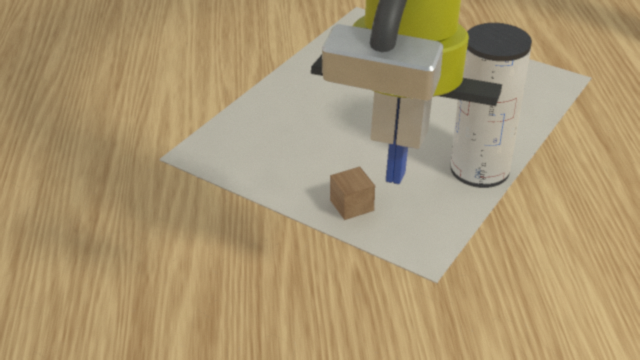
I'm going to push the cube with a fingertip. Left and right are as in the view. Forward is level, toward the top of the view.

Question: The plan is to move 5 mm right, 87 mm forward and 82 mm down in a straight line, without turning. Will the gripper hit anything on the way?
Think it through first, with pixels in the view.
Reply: Path of the gripper's tip: [395, 178] to [389, 188]
Height above the table: 119 mm to 37 mm
Nothing is in the way.
Answer: No
